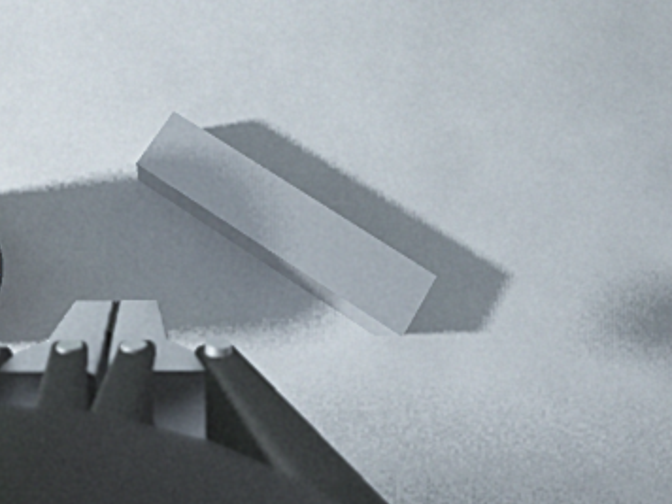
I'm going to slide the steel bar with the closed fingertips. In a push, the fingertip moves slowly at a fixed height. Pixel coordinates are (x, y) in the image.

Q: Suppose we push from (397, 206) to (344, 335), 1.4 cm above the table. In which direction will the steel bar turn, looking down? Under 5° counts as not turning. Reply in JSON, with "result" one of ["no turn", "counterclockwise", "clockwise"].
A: {"result": "clockwise"}

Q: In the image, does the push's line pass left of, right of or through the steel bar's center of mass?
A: Right of it

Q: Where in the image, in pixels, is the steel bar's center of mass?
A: (274, 223)

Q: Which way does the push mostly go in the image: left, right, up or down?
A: down
